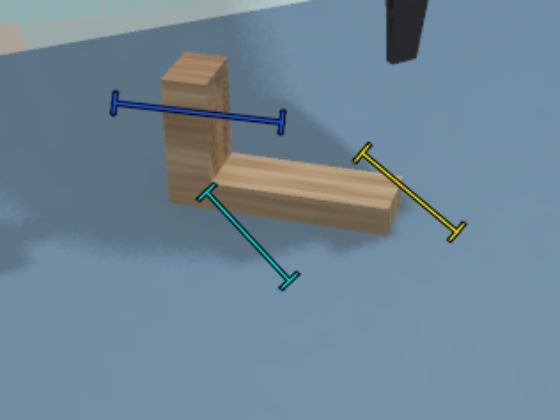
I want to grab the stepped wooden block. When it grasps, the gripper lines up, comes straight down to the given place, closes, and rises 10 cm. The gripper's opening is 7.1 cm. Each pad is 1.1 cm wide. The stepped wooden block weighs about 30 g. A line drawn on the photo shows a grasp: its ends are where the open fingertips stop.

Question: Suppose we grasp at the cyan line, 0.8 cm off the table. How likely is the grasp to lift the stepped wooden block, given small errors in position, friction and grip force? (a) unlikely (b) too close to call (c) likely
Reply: a
